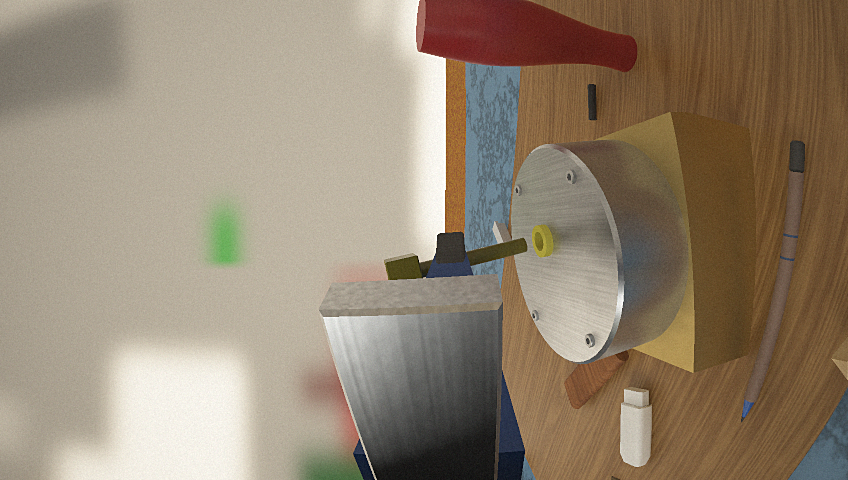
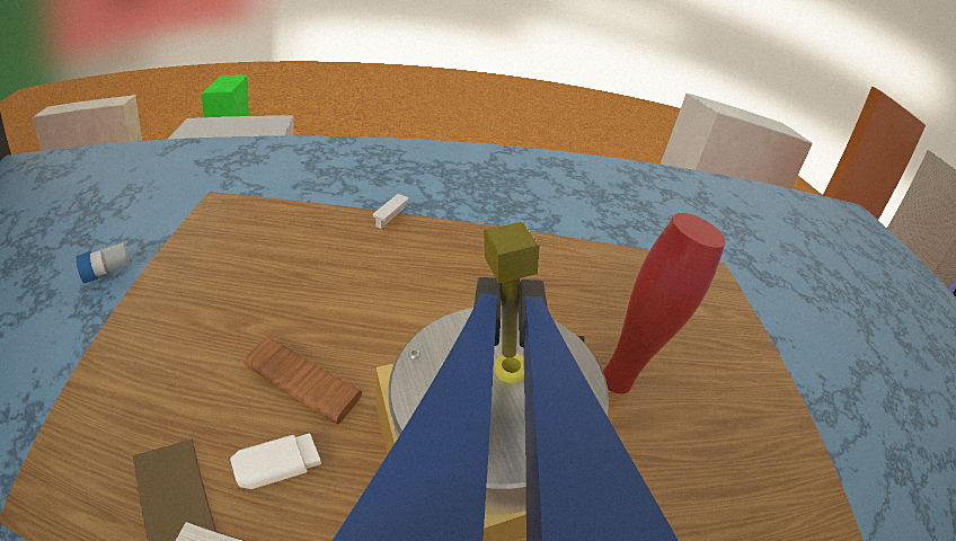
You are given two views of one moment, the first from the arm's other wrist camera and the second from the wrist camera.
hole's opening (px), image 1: [538, 241]
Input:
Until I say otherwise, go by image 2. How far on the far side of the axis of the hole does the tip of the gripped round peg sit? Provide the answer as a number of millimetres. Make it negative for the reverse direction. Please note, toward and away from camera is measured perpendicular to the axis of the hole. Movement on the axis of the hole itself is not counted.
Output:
2
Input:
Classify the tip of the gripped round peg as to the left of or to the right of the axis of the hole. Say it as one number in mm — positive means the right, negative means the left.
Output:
-2
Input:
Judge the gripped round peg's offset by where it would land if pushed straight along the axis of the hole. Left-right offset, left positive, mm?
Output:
2 mm
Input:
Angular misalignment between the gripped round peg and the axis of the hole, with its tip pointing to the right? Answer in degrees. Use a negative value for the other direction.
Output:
4
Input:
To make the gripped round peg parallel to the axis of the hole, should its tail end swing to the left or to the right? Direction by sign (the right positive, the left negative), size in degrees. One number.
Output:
4
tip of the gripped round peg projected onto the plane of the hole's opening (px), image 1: [536, 242]
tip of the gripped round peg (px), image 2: [509, 351]
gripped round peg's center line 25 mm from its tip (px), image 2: [509, 313]
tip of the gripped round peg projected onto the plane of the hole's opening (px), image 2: [507, 360]
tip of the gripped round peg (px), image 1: [524, 244]
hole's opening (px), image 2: [511, 364]
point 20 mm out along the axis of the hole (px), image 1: [498, 248]
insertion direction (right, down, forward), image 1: [0.98, -0.16, 0.15]
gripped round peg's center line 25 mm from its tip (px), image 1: [473, 257]
